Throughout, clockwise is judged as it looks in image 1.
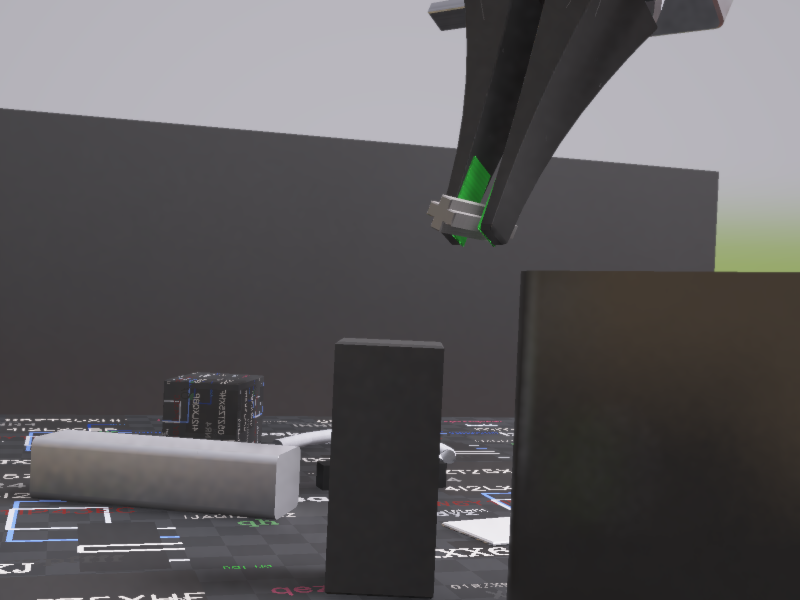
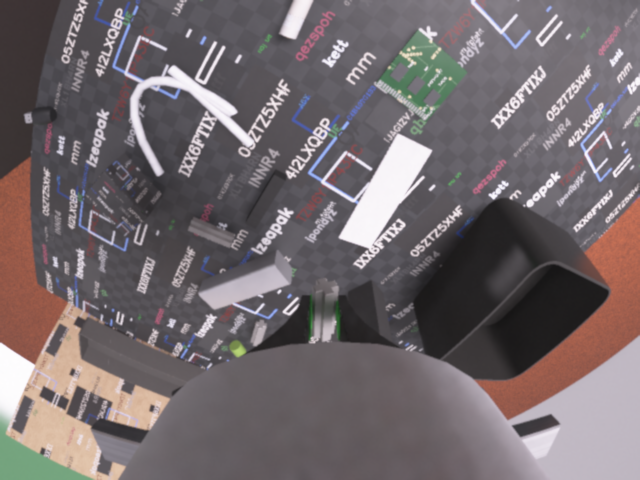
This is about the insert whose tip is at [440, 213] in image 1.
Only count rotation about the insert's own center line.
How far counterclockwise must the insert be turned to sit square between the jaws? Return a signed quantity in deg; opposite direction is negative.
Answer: 21

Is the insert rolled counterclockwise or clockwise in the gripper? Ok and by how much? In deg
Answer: Clockwise, 21°
